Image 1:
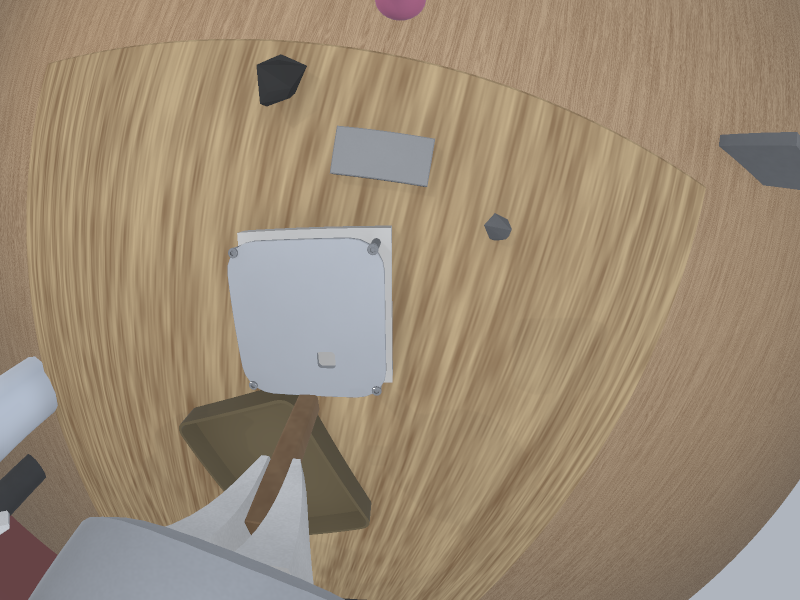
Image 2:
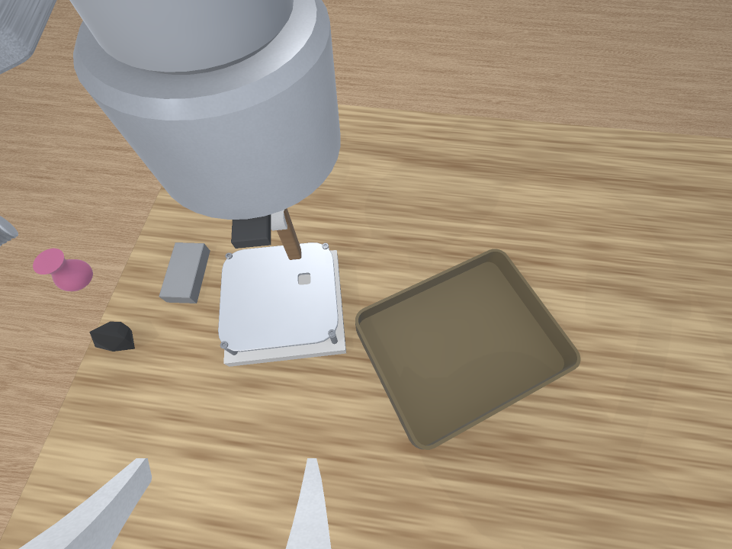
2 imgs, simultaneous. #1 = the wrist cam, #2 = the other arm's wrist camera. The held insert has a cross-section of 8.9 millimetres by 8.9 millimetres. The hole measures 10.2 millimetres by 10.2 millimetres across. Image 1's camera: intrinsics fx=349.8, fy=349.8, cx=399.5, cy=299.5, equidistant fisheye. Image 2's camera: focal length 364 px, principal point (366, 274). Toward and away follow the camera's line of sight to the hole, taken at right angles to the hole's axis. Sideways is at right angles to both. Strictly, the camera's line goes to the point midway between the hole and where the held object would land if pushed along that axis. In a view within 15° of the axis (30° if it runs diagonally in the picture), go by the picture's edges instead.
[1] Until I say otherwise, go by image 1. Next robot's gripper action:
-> It's lined up and straight, so guide it straight in.
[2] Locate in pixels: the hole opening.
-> (326, 360)
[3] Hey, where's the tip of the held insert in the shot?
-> (309, 402)
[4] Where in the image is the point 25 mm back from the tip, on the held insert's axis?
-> (295, 437)
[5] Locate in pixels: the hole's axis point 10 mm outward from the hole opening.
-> (322, 368)
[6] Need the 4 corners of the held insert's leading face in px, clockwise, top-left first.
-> (299, 394), (316, 395), (318, 410), (301, 409)
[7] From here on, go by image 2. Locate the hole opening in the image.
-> (304, 278)
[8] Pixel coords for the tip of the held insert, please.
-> (295, 254)
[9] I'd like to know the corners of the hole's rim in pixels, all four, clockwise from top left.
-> (297, 273), (310, 272), (310, 283), (298, 285)
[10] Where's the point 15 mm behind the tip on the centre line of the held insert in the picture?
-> (290, 243)
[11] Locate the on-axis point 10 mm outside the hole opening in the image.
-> (302, 273)
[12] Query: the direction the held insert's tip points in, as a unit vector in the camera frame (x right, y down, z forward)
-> [0.01, 0.43, 0.90]
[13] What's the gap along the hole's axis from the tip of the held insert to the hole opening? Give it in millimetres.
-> 41 mm
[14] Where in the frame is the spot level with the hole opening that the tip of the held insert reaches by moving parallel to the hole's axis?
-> (304, 278)
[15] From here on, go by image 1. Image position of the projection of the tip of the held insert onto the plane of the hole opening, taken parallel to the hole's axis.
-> (326, 360)
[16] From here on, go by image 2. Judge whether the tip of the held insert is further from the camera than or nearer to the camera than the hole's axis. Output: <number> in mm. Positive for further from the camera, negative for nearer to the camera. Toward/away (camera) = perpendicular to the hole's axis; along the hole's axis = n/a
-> 0
